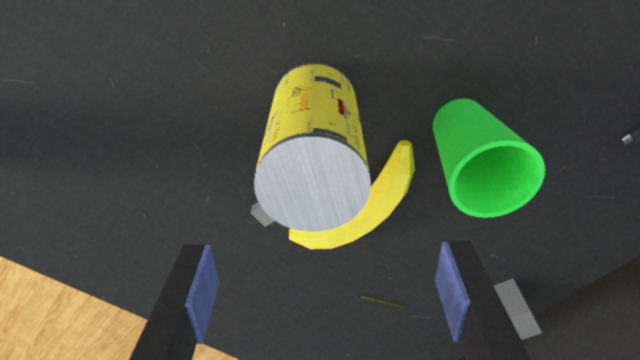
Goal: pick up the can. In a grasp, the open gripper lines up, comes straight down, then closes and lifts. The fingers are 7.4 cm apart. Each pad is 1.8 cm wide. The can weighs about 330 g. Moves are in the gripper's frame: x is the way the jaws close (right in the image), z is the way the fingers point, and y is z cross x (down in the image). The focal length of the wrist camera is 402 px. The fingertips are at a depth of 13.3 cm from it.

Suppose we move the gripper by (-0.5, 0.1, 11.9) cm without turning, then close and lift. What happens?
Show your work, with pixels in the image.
Open fingertips: (252, 114) and (379, 112)
Their height above the table: 9.4 cm
Way in: clear.
The fingers overlap it by 2.8 cm from their tips.
They meet a corner or a slope.
That's too steep for friction to hold.
Answer: It slips out as the fingers close.
